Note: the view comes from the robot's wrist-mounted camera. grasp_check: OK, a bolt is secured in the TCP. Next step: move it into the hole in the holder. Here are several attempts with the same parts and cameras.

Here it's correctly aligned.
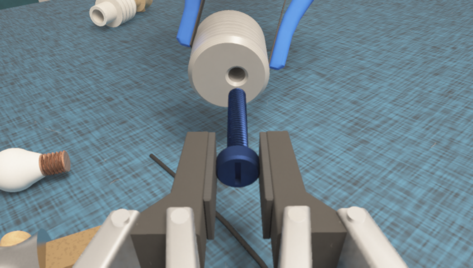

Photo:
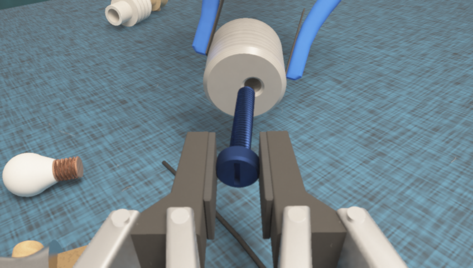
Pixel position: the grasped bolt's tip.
(246,93)
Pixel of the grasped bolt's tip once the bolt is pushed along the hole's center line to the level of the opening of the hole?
(246,81)
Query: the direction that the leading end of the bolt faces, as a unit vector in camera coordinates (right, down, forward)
[0.09, -0.64, 0.76]

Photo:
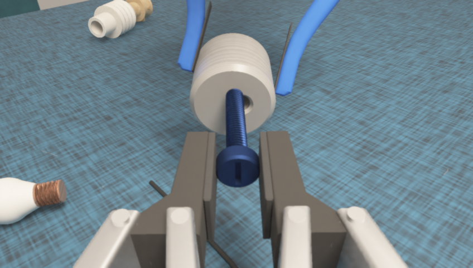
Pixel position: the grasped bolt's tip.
(234,95)
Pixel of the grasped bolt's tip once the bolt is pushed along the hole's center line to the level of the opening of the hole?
(234,94)
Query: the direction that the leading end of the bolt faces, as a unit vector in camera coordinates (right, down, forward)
[-0.03, -0.62, 0.78]

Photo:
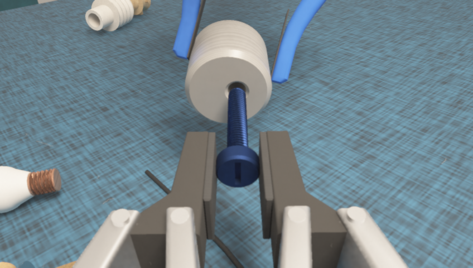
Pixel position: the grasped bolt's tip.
(237,95)
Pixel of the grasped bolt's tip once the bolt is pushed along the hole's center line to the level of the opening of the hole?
(237,91)
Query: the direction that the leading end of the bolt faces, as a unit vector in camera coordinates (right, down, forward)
[0.00, -0.63, 0.78]

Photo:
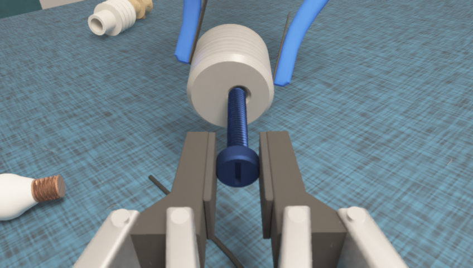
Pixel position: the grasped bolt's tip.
(236,95)
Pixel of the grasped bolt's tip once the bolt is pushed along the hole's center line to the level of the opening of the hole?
(236,93)
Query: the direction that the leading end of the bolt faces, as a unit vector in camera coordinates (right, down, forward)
[-0.01, -0.63, 0.78]

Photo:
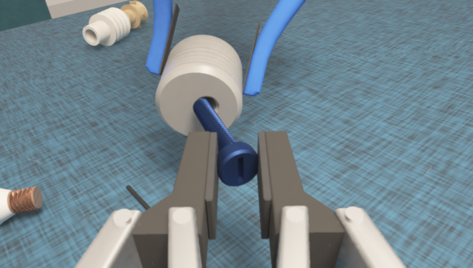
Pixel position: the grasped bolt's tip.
(201,106)
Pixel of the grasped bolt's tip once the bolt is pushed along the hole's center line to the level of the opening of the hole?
(201,104)
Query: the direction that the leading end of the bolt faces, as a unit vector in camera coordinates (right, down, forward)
[-0.35, -0.50, 0.79]

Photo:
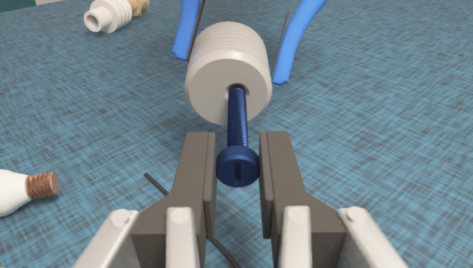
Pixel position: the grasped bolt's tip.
(237,95)
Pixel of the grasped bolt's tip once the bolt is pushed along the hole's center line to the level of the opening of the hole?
(236,93)
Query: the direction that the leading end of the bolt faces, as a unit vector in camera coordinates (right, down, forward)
[0.00, -0.63, 0.78]

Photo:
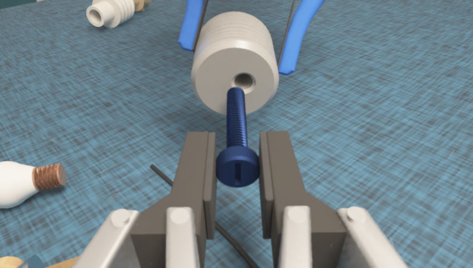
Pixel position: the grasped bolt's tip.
(235,93)
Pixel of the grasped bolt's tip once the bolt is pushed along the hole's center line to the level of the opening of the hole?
(235,89)
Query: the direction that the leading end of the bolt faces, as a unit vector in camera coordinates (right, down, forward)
[-0.02, -0.64, 0.77]
